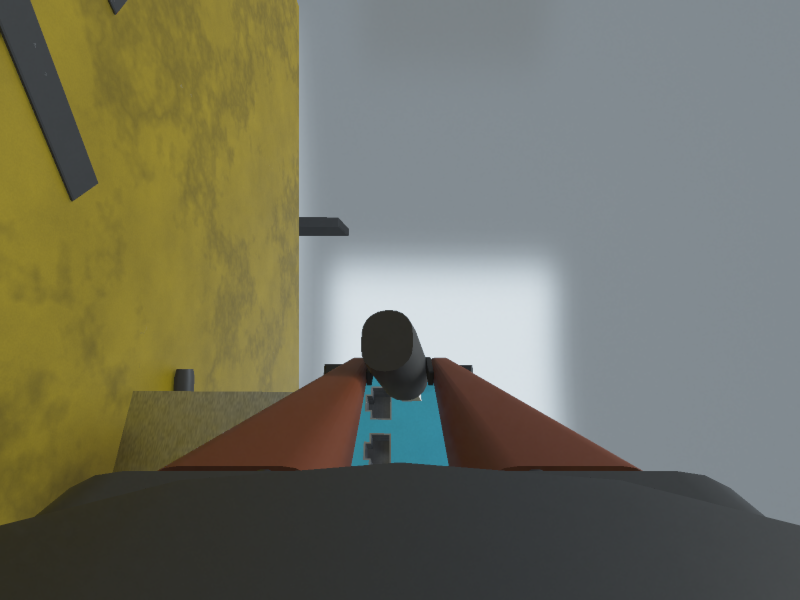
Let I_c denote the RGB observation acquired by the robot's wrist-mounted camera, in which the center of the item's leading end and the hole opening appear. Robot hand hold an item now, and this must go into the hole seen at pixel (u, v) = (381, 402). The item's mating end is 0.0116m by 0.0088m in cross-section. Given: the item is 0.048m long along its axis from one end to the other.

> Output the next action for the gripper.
Tilt the item's tail end 9 degrees right, pivoting on its tip. Shift the item 11.7 mm left and 0.5 mm up in the image. Then push it straight in.
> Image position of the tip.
[411, 384]
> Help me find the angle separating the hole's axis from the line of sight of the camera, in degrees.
13 degrees
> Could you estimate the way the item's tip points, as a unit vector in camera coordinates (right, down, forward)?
[0.16, 0.40, 0.90]
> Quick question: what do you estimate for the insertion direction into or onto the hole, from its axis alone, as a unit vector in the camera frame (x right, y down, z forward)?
[0.00, 0.43, 0.90]
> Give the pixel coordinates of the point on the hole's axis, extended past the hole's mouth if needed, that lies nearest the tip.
[378, 383]
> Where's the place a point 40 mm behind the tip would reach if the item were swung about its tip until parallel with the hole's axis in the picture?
[414, 345]
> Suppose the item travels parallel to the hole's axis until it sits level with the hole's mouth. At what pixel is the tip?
[410, 404]
